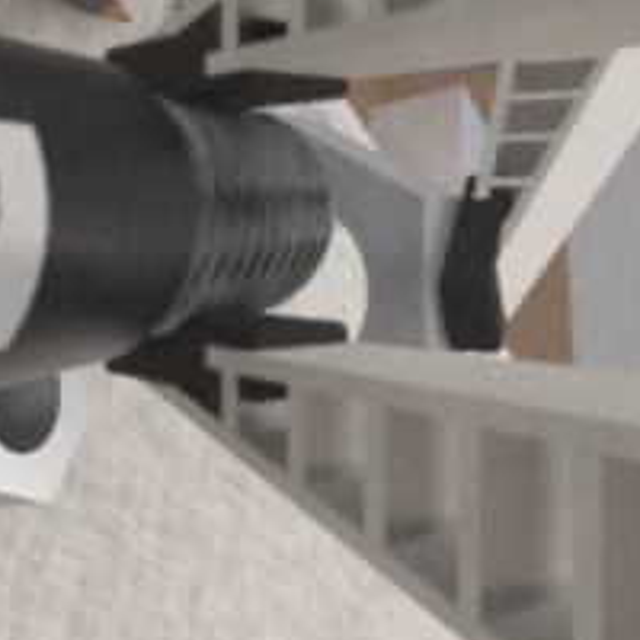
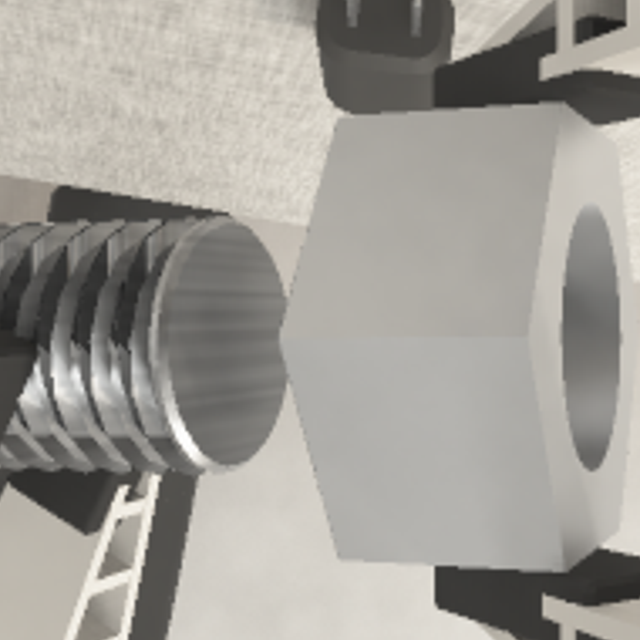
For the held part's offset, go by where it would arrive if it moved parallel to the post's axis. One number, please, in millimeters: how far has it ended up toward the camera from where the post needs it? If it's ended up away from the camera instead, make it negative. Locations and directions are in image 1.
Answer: -1 mm
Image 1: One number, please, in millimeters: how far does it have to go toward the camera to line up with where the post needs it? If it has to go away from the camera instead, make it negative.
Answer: +1 mm
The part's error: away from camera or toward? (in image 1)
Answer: Away from the camera.
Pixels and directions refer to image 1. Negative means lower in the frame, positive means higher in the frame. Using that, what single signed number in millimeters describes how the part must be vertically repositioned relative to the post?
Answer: +10 mm
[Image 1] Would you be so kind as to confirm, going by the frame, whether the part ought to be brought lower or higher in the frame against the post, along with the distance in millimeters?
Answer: Higher, 10 mm
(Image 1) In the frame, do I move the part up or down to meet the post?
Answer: up
